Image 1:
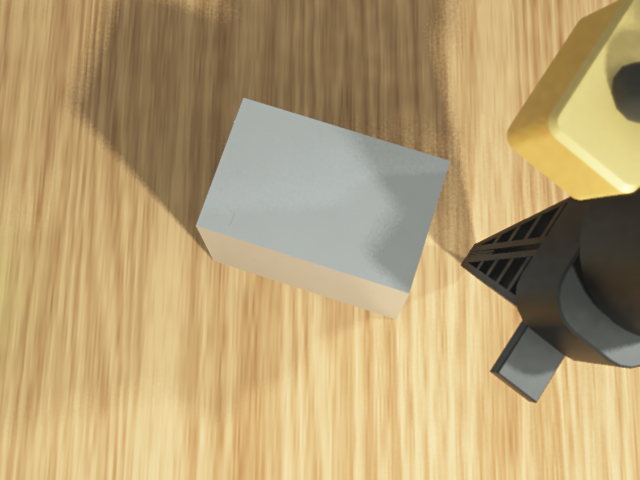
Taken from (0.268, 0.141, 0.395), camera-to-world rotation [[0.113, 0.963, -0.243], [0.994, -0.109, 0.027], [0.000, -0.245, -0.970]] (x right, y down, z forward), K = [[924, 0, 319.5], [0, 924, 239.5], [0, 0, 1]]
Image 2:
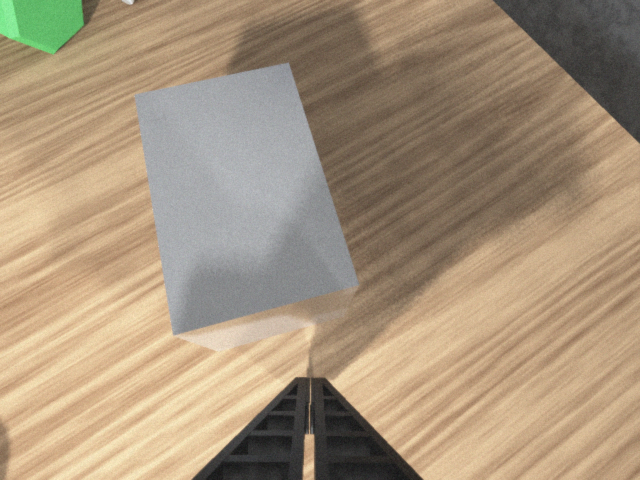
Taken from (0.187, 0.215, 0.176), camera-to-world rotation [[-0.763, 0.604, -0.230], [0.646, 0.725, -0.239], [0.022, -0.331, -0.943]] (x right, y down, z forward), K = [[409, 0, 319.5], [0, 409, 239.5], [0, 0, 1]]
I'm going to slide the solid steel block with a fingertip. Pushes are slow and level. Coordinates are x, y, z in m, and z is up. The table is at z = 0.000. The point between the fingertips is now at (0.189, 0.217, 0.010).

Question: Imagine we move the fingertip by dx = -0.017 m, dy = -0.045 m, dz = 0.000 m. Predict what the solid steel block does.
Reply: It slides along with almost no turn.
